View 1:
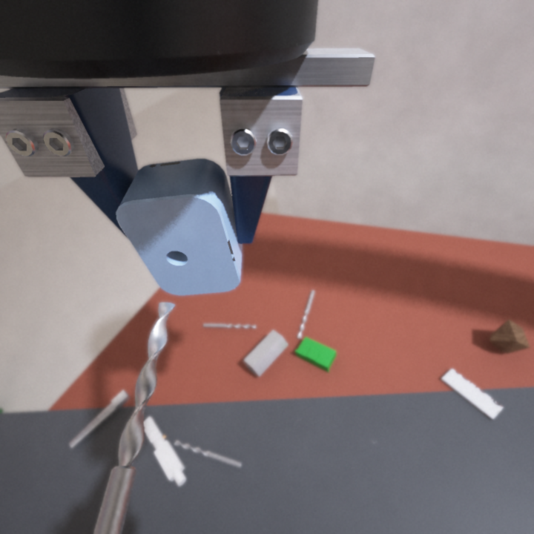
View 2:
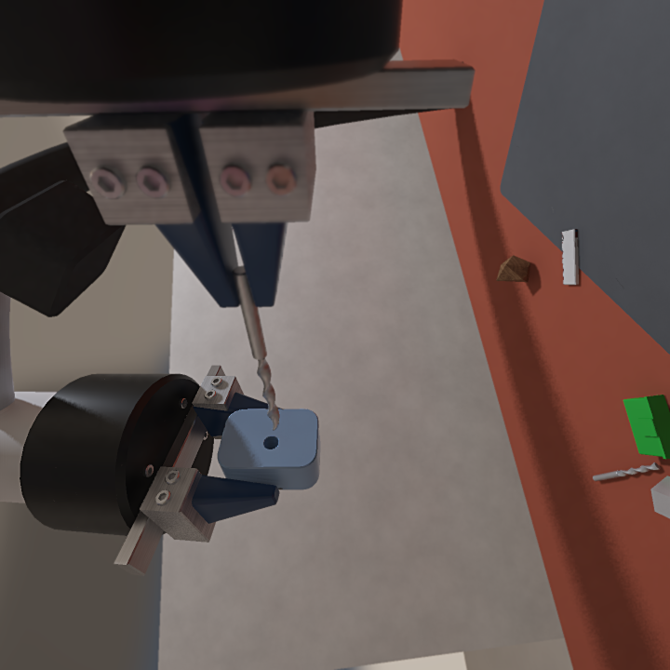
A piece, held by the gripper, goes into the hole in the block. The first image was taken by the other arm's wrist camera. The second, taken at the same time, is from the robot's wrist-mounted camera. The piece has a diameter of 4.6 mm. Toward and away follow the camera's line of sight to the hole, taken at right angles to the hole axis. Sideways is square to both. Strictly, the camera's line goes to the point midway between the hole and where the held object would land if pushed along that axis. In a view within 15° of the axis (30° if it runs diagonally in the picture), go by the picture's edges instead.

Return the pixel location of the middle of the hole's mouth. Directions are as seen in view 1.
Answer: (177, 258)
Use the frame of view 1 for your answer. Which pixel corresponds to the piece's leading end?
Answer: (167, 304)
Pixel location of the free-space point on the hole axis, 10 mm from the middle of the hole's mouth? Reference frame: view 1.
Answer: (170, 283)
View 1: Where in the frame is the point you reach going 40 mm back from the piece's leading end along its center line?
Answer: (122, 476)
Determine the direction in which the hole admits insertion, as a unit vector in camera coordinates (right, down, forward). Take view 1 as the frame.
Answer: [-0.02, -0.75, 0.67]
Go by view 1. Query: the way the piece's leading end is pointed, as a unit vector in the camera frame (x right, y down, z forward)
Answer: [-0.02, -0.75, 0.67]
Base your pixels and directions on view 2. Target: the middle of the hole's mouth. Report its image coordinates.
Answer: (271, 442)
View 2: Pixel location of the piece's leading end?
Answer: (275, 425)
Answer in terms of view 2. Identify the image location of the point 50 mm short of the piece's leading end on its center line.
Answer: (254, 328)
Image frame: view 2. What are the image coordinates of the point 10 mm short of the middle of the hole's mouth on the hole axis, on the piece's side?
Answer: (267, 428)
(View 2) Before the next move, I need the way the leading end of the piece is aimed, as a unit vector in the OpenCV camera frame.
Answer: [0.02, 0.74, 0.67]
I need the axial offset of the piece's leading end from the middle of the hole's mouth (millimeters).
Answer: 14.2 mm
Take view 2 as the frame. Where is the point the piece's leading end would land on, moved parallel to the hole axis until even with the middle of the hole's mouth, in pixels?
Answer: (280, 445)
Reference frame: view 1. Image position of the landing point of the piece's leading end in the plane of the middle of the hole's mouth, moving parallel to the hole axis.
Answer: (176, 267)
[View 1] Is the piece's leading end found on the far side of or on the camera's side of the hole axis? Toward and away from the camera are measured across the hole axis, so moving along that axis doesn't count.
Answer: Far side
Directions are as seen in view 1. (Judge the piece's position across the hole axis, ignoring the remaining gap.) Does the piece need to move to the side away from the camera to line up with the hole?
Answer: No
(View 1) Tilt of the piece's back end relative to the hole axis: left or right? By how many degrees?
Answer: 0 degrees
